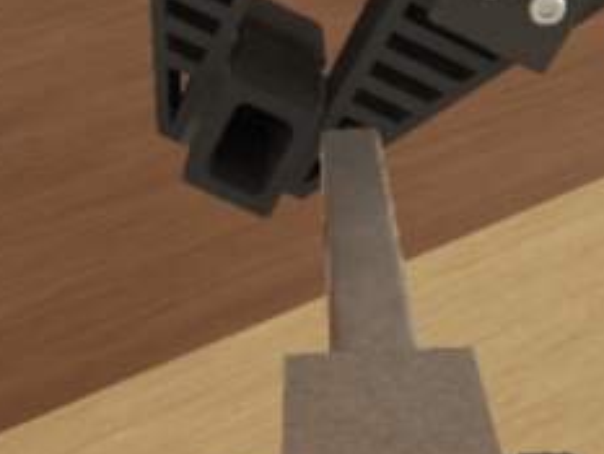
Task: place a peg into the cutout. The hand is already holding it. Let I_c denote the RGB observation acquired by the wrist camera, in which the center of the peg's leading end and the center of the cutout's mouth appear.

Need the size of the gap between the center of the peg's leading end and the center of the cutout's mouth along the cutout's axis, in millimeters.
11.2
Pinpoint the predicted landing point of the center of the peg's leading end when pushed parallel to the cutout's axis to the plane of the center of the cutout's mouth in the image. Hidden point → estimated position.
[347, 137]
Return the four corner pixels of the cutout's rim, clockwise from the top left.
[239, 98], [298, 126], [260, 200], [201, 173]
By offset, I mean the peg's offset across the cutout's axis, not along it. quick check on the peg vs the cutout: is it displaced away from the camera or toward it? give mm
toward the camera, 1.8 mm
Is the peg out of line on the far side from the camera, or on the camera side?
On the camera side, 1.8 mm.
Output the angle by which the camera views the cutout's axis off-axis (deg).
20
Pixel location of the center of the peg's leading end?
[350, 167]
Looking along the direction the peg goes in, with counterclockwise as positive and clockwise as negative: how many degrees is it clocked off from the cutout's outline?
29°
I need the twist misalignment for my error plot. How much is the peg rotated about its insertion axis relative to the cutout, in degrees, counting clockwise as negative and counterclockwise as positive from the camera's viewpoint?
29°
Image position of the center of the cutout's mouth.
[249, 149]
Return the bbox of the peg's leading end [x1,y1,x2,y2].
[319, 126, 380, 207]
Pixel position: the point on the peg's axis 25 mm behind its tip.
[360, 252]
